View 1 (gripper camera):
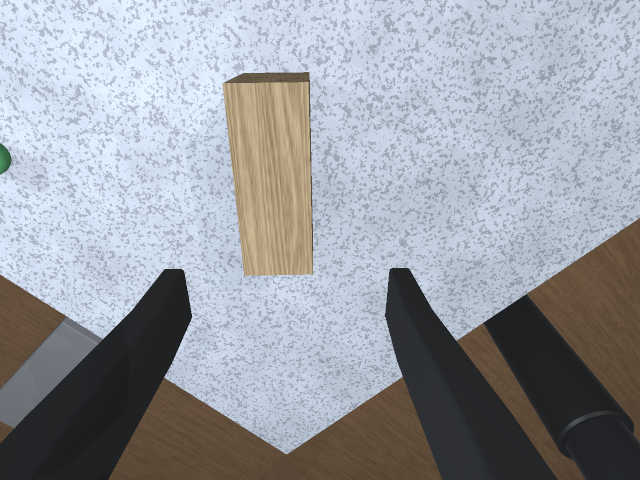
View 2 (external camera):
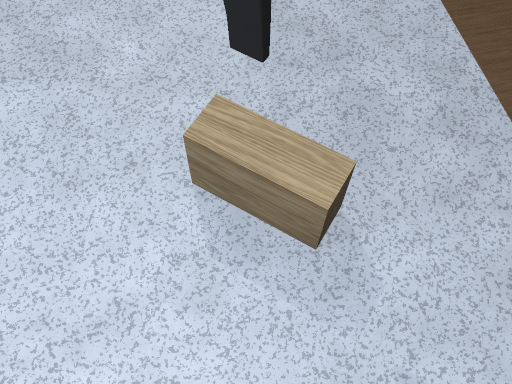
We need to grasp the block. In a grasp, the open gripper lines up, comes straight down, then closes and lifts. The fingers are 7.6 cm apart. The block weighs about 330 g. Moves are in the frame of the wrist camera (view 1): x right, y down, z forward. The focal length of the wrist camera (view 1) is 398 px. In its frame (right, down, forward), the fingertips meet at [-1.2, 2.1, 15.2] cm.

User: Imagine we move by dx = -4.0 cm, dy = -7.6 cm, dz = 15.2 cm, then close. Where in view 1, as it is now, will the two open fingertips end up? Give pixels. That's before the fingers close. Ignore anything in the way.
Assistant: [202, 167] and [302, 167]

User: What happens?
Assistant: A finger hits the block on the way in.

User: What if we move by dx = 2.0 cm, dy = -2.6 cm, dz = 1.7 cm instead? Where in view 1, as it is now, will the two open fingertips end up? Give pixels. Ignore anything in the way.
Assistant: [248, 228] and [426, 228]

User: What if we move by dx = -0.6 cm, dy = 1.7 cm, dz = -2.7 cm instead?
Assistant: [139, 359] and [382, 357]

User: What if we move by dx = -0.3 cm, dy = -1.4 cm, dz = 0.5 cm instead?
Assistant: [185, 257] and [377, 256]

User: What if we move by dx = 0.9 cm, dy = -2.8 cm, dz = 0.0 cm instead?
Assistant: [212, 221] and [410, 220]

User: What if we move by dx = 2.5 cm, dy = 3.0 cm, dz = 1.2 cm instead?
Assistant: [259, 363] and [443, 362]

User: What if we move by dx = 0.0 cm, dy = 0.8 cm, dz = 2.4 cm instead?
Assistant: [206, 306] and [378, 305]

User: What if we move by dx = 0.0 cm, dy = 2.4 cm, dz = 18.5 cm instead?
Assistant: [260, 293] and [350, 292]

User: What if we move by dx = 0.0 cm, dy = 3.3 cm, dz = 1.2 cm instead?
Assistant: [198, 370] and [382, 368]
